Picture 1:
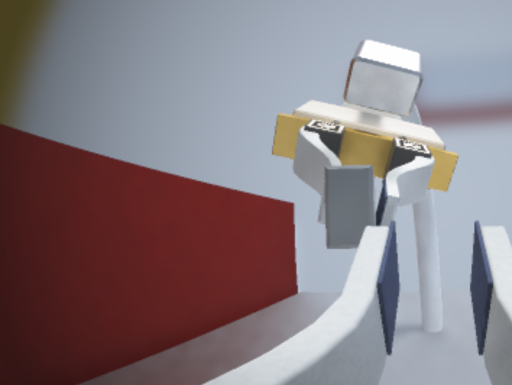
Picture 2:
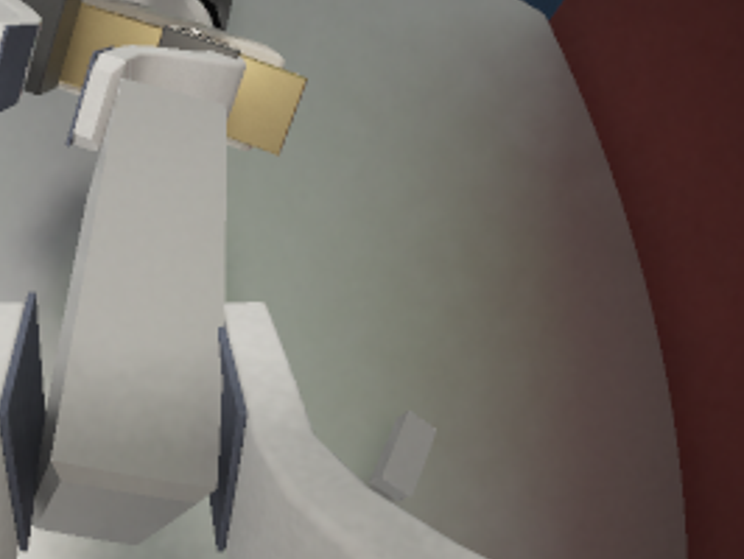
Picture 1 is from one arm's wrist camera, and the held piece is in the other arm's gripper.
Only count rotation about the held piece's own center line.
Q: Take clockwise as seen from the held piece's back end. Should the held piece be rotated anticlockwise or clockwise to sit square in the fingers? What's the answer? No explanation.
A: Anticlockwise
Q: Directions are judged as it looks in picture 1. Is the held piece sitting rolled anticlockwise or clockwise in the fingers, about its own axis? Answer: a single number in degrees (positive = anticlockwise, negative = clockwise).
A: 13
